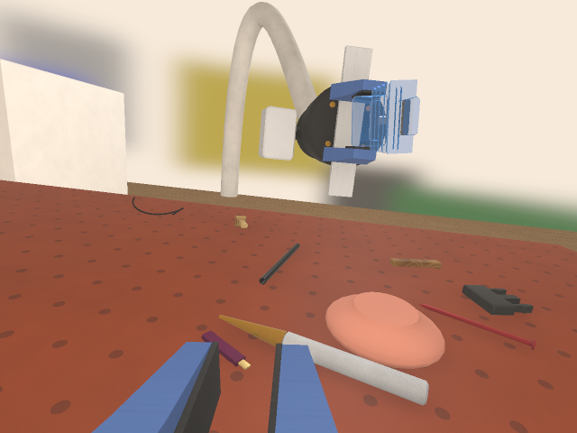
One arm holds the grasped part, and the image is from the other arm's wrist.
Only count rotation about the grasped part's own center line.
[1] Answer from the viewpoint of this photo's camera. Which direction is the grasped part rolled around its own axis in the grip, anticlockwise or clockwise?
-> anticlockwise
